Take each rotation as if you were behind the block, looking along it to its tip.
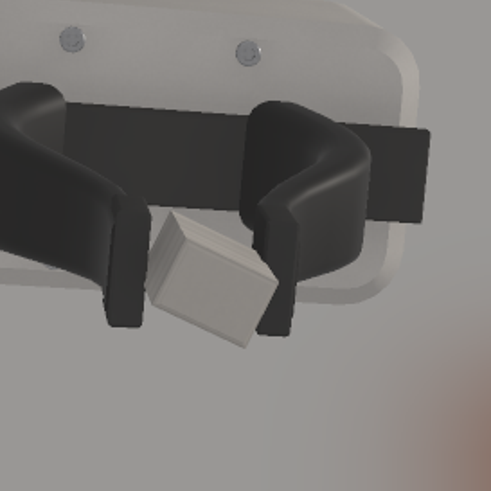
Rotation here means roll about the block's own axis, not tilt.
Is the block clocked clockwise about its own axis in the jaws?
No
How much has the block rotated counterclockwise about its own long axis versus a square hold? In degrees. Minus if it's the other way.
22
